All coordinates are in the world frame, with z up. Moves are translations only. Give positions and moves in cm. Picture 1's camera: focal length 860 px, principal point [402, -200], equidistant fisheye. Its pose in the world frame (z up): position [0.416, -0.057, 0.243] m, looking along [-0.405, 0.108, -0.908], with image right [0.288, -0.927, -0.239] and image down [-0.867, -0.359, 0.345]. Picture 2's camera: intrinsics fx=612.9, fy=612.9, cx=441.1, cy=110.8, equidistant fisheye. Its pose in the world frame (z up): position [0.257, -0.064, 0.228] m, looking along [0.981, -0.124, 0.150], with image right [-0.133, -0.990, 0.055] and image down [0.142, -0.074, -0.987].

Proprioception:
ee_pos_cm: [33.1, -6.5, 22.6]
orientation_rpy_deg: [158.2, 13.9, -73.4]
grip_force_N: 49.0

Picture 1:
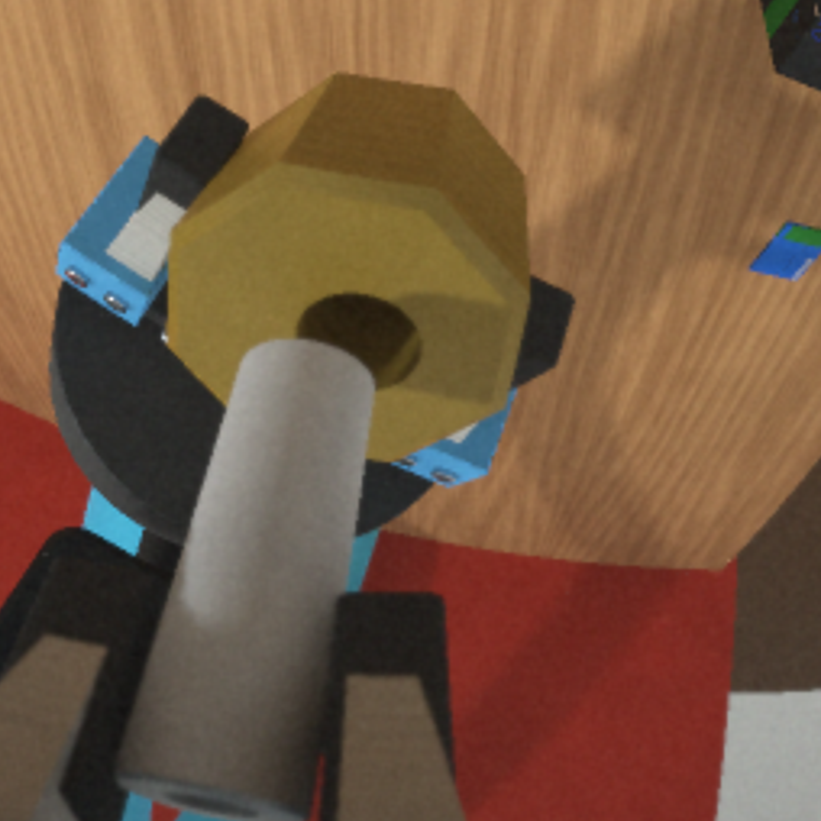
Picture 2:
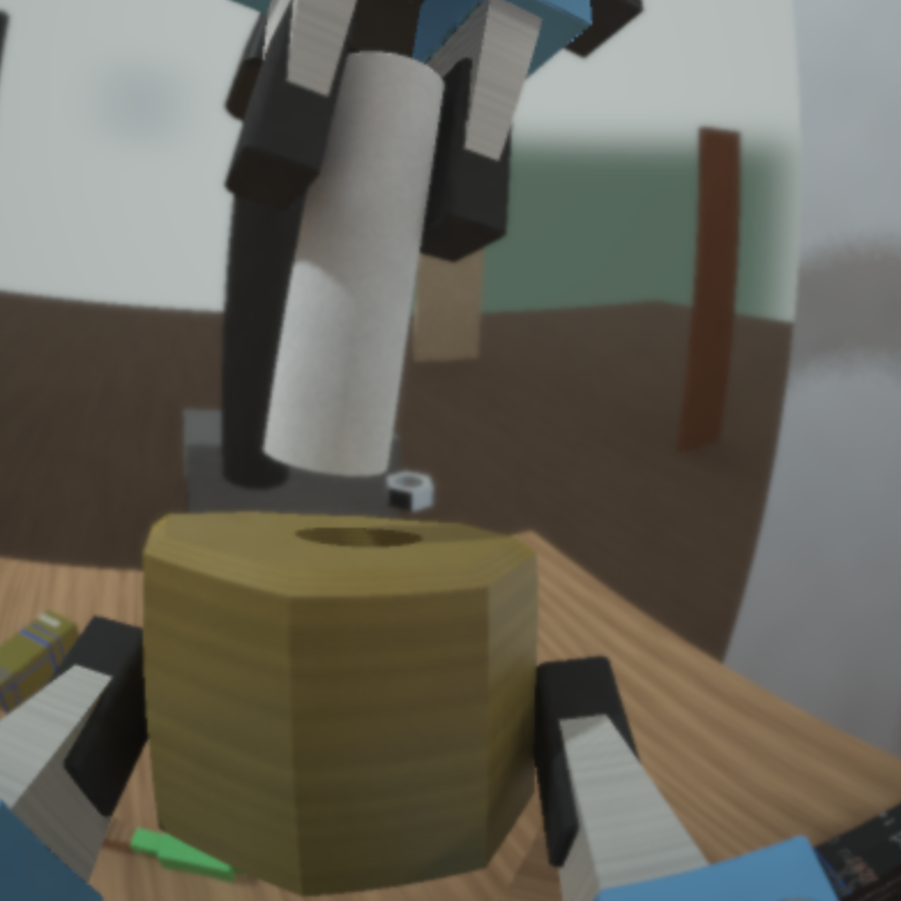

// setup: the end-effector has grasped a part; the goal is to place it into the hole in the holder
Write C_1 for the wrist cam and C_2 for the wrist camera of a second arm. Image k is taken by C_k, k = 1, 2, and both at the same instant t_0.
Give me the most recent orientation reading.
[158.2, 13.9, -73.4]

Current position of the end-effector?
[33.1, -6.5, 22.6]

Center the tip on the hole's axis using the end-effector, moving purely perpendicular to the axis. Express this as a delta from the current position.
[0.1, -0.4, 0.0]
